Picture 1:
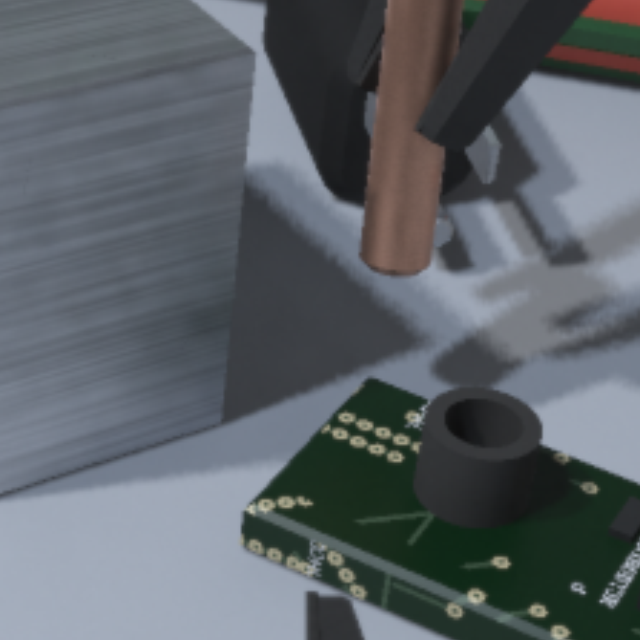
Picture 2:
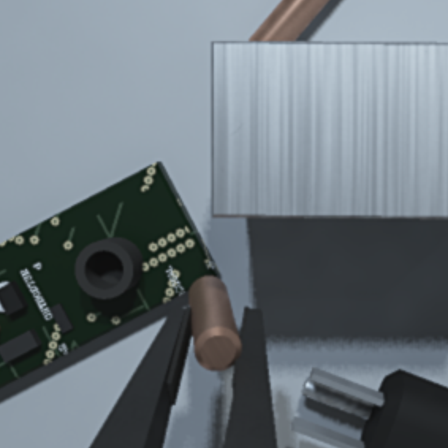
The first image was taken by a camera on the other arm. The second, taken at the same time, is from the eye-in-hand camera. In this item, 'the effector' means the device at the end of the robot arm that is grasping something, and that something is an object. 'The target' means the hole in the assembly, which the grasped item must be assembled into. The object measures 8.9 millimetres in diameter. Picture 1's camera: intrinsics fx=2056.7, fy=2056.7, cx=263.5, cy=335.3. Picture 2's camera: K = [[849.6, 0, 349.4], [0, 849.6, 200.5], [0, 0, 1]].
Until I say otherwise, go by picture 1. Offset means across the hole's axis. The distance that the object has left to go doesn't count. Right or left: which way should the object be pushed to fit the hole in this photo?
It should be pushed to the right.

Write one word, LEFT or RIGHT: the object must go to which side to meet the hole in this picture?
RIGHT

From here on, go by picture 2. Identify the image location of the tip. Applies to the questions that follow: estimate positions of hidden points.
(208, 293)

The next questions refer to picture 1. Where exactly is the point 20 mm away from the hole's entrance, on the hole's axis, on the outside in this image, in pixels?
(510, 279)

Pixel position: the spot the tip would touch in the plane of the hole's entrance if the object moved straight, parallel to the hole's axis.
(389, 300)

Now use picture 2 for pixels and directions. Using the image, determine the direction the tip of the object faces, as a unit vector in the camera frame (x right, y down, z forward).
[-0.21, -0.19, 0.96]

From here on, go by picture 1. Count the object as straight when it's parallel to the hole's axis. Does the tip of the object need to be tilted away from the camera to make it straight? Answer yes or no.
yes

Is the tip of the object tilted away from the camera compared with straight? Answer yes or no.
no

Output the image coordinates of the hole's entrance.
(483, 422)

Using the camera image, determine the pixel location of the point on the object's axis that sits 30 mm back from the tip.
(422, 28)

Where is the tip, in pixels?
(394, 268)

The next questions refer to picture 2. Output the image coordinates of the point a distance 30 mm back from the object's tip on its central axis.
(216, 338)

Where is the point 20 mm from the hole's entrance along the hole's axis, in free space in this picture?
(76, 282)

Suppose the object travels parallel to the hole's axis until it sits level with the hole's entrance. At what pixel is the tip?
(211, 290)

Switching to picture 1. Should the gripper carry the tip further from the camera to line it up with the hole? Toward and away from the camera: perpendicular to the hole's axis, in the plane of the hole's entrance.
no

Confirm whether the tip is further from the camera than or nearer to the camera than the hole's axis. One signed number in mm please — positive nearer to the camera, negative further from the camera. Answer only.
-21.8

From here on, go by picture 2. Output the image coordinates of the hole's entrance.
(104, 269)
